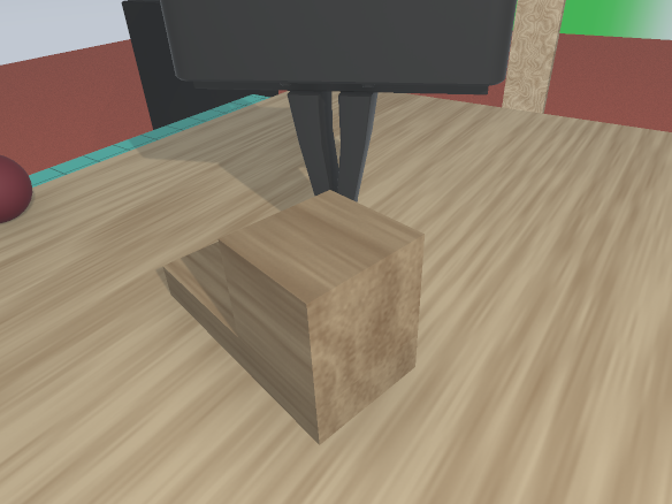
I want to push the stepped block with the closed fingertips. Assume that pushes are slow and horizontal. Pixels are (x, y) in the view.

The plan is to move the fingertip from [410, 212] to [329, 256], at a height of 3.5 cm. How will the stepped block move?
It slides along with almost no turn.
